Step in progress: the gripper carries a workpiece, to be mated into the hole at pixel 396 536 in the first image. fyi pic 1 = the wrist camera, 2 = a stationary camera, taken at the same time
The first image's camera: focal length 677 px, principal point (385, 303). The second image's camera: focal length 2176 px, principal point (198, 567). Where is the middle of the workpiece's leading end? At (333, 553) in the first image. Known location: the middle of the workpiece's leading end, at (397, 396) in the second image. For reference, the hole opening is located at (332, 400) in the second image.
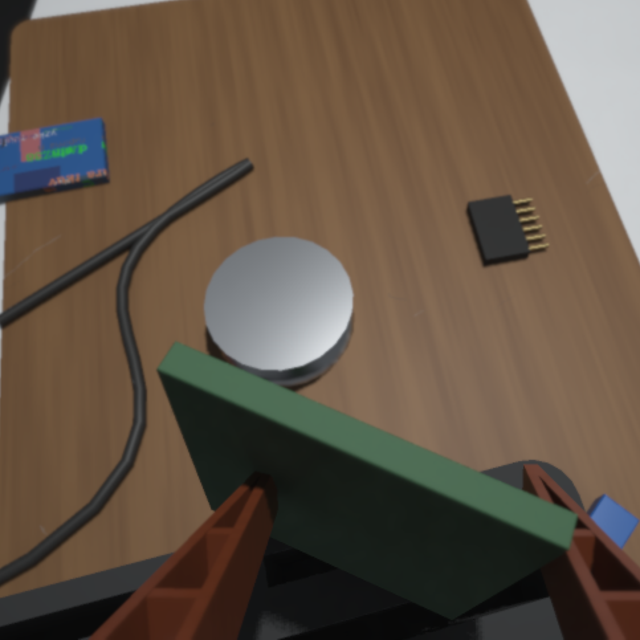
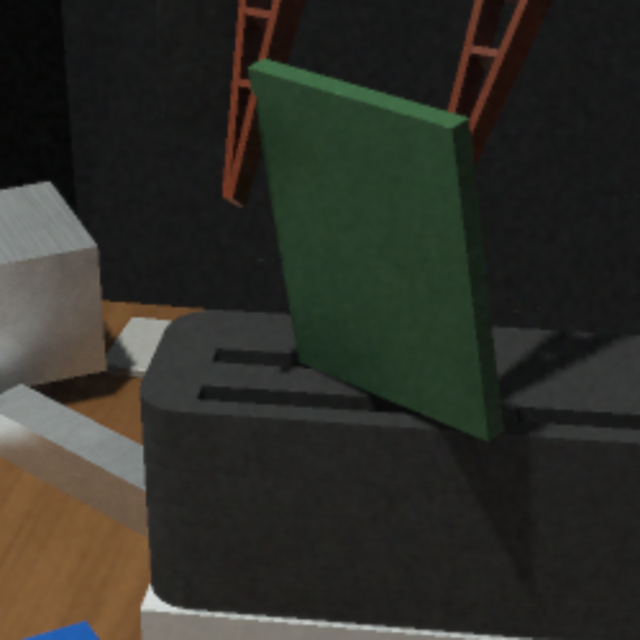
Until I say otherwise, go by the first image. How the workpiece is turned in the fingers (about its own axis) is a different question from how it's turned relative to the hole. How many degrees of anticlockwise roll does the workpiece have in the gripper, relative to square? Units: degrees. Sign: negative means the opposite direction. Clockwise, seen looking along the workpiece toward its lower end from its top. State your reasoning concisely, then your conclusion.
Across its lower end, its midline runs from (216, 500) to (455, 609)
Square in the fingers, that would run from (200, 549) to (462, 557)
So it's rolled about 22° clockwise
Answer: -22

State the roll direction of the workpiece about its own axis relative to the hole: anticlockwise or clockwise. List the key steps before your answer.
Across its lower end, its midline runs from (216, 500) to (455, 609)
Matched to the hole, that would run from (200, 587) to (456, 522)
So it's rolled about 37° clockwise
Answer: Clockwise

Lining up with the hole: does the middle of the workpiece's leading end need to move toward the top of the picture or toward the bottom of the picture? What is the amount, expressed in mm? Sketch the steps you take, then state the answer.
Lower end at (333, 553), hole at (396, 536)
Gap along the axis ≈ 2.3 mm
Pushed straight in, it lands at (334, 554)
Its miss has a component of 18.4 px toward the bottom of the picture
Scale that way ≈ 4.46 px/mm
Offset = 18.4 / 4.46 = 4.1 mm
Answer: Up, 4.1 mm

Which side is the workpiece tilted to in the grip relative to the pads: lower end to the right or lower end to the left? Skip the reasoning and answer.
Left

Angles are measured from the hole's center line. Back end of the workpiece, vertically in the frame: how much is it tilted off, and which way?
6°, up

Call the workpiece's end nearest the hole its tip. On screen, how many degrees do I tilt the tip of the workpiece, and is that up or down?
6°, up
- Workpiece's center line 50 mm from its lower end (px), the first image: (349, 494)
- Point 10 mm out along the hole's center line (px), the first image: (397, 530)
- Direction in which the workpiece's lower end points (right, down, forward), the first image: [-0.12, 0.52, 0.85]
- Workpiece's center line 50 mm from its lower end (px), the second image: (369, 203)
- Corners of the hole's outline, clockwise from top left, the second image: (202, 384), (469, 402), (466, 417), (196, 399)
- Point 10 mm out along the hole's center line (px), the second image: (332, 363)
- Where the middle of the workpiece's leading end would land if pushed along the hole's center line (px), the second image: (397, 404)

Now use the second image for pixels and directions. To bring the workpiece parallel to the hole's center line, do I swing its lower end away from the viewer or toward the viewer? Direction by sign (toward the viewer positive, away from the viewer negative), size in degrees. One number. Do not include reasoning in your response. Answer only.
+3

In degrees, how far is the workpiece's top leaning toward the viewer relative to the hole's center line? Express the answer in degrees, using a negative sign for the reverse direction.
+3
